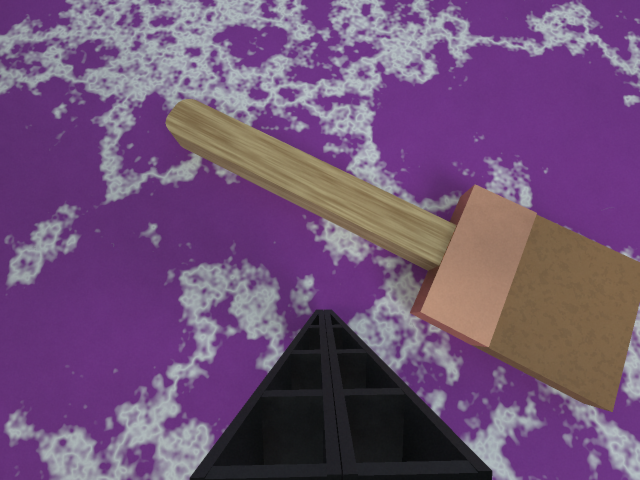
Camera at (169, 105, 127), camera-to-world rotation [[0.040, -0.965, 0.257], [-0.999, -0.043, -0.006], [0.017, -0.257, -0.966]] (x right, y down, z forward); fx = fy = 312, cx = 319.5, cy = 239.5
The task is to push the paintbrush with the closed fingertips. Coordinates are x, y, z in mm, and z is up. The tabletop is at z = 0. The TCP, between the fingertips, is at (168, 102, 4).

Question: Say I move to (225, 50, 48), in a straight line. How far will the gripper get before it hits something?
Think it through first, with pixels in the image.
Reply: Path of the gripper's tip: (323, 328) to (512, 133)
Height above the table: 4 mm to 48 mm
Nothing is in the way.
Answer: All the way

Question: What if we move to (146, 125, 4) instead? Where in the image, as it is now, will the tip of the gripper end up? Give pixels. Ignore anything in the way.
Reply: (257, 386)
